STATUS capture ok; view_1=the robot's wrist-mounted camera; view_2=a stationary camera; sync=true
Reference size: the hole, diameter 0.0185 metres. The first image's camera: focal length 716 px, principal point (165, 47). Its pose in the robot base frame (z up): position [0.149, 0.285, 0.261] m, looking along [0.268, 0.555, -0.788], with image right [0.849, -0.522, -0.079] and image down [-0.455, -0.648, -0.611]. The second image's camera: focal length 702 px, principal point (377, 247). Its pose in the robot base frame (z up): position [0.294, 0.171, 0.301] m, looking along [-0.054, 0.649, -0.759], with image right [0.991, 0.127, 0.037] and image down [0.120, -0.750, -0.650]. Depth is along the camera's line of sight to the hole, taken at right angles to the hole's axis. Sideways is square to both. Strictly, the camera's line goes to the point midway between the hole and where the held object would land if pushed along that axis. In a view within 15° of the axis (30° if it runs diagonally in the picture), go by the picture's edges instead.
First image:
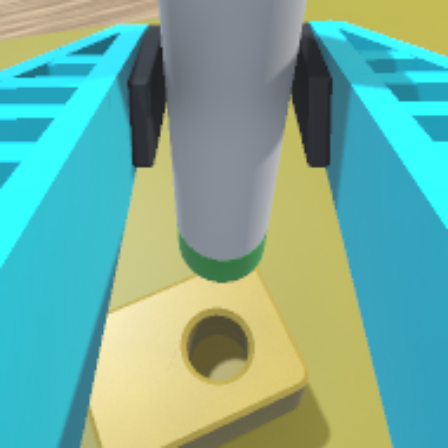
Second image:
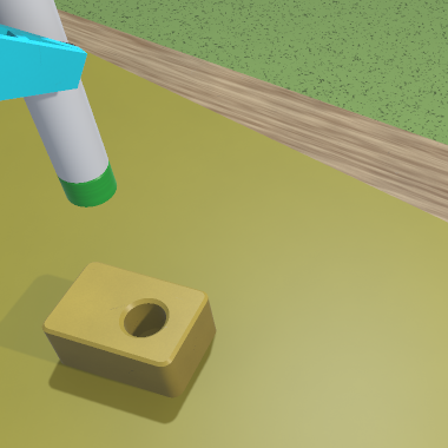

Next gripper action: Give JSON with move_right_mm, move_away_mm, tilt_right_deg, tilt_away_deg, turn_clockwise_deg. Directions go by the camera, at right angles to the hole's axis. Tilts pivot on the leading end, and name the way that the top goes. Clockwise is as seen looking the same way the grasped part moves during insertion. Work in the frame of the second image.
{"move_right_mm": 1.4, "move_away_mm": 3.3, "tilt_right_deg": 0, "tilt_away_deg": 2, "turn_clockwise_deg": 0}
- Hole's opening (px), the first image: (217, 345)
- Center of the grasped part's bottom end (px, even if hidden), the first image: (221, 241)
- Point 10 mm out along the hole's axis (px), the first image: (216, 335)
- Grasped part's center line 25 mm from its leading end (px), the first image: (223, 186)
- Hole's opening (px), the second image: (144, 317)
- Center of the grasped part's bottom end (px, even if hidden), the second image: (92, 190)
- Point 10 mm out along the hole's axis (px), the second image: (139, 304)
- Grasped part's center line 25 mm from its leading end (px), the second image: (71, 138)
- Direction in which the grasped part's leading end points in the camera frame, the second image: [-0.05, 0.62, 0.78]
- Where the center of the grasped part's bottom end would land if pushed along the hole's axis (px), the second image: (143, 324)
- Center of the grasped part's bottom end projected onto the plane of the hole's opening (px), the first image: (226, 354)
